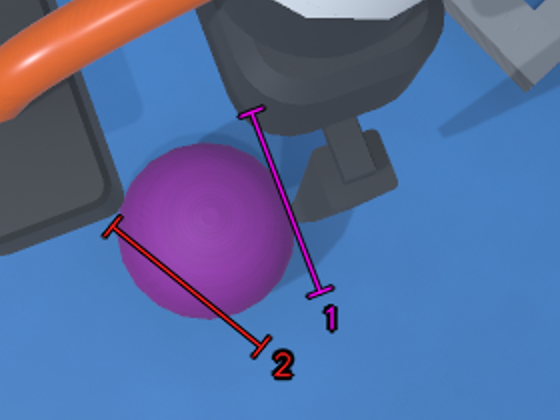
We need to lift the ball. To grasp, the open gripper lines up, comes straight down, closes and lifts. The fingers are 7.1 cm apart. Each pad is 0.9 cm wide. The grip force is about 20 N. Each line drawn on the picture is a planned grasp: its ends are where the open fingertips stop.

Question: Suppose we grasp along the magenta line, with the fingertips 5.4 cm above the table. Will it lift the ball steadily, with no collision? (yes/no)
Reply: no
